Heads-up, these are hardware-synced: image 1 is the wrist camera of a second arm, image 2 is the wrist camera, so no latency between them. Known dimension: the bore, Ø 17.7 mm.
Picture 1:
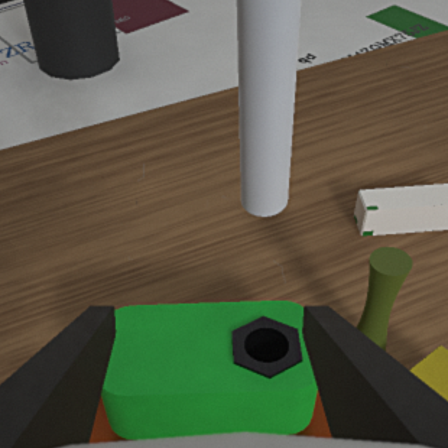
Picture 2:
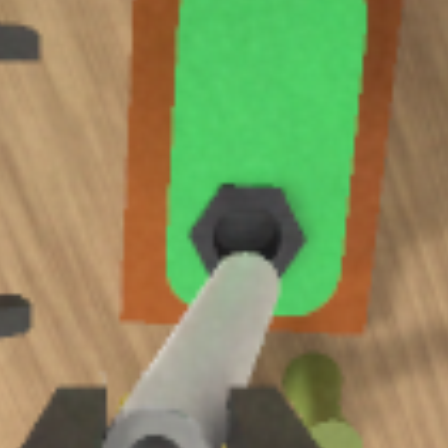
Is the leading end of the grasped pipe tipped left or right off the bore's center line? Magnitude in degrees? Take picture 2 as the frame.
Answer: right, 7°
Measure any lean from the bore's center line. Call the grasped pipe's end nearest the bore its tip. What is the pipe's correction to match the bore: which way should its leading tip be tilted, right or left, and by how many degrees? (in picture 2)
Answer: Left, 7 degrees
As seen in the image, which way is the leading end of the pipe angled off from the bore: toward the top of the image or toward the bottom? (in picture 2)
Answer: bottom
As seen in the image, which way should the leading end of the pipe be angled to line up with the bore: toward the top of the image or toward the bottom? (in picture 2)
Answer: top
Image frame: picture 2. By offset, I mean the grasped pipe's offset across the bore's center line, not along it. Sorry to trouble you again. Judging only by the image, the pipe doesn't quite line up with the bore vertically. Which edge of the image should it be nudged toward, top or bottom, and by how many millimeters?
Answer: Bottom, 4.7 mm
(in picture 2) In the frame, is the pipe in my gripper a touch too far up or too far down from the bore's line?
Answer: up
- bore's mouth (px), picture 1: x=266, y=344
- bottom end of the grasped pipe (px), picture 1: x=264, y=199
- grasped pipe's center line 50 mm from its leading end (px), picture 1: x=267, y=40
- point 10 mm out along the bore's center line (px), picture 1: x=267, y=328
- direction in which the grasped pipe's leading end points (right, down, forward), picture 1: [0.07, 0.54, 0.84]
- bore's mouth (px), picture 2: x=247, y=238
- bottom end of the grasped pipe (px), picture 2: x=245, y=287
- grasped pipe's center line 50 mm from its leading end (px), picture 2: x=215, y=345
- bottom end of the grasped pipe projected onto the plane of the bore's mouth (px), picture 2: x=236, y=220
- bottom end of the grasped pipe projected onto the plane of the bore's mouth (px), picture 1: x=255, y=351
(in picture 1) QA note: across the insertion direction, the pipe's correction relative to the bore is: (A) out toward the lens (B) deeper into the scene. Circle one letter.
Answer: B
